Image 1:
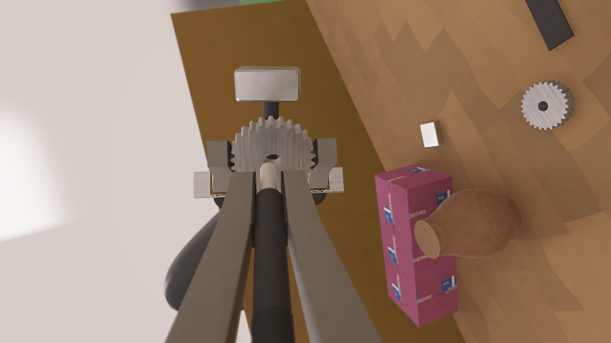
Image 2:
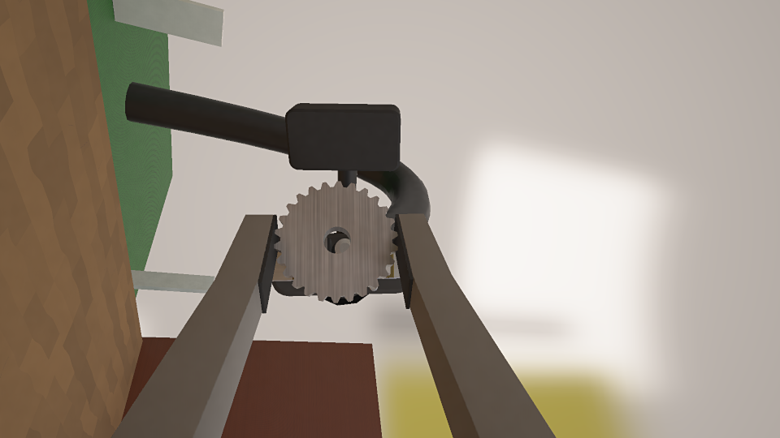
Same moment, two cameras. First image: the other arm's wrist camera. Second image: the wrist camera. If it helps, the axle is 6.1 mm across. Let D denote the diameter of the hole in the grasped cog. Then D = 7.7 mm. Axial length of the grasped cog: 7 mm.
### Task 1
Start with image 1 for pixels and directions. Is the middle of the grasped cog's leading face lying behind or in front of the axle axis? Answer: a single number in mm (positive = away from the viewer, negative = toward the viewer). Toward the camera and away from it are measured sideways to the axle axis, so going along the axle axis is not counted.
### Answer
-1

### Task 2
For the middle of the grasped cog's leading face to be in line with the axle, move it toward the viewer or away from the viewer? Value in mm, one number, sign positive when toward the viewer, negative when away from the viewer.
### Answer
-1

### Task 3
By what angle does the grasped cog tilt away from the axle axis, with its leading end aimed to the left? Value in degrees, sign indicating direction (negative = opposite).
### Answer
-1

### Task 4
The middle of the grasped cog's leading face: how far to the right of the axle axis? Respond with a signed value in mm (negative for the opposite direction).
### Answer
2

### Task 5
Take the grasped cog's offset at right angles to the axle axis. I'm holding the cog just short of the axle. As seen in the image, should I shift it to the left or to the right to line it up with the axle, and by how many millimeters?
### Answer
To the left, 2 mm

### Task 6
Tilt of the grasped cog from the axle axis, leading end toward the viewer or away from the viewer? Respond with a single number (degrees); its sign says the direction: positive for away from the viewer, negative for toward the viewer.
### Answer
4

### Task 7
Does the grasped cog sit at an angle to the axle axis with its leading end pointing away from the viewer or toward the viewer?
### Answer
Away
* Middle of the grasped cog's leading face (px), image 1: (273, 162)
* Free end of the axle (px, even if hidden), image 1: (268, 167)
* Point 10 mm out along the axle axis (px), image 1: (267, 155)
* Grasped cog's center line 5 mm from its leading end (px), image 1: (273, 155)
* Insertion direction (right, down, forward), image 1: [0.11, 0.53, -0.84]
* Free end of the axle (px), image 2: (344, 248)
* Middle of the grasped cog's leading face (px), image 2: (337, 243)
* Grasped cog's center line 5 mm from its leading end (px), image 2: (337, 241)
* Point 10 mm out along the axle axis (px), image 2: (345, 245)
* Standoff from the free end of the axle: 2 mm
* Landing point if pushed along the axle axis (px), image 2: (337, 244)
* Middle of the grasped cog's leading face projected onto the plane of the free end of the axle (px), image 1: (273, 164)

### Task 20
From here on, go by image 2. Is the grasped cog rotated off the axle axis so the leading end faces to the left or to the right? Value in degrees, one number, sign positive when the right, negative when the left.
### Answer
-1

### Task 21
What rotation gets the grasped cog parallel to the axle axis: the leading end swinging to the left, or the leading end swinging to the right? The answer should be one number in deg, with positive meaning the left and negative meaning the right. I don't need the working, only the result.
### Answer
-1
